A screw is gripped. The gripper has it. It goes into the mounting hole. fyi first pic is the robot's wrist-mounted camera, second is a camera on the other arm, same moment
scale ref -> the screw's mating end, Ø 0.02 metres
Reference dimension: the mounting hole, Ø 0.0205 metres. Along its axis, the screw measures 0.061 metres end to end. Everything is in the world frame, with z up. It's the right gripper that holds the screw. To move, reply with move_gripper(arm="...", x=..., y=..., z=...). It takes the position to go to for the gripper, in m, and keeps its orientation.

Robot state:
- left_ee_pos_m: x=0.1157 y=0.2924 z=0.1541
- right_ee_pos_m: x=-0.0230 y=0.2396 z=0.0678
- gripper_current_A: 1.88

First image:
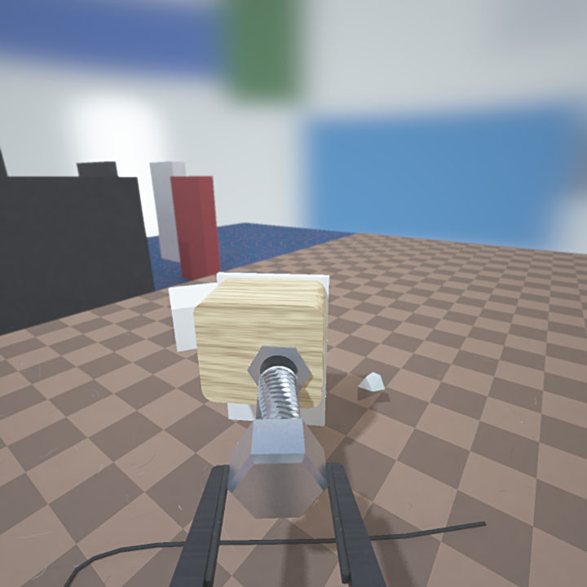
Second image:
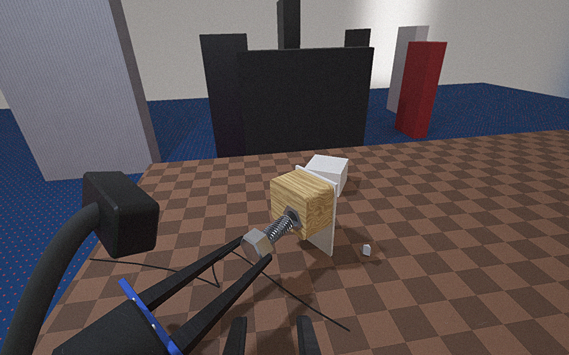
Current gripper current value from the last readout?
1.88 A
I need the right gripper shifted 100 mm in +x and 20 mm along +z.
move_gripper(arm="right", x=0.0770, y=0.2396, z=0.0878)
